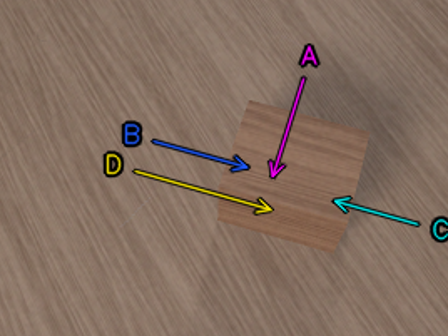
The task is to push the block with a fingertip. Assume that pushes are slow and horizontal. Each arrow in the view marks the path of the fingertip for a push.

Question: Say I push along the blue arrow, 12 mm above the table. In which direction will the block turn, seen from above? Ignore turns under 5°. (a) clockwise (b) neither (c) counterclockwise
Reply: b
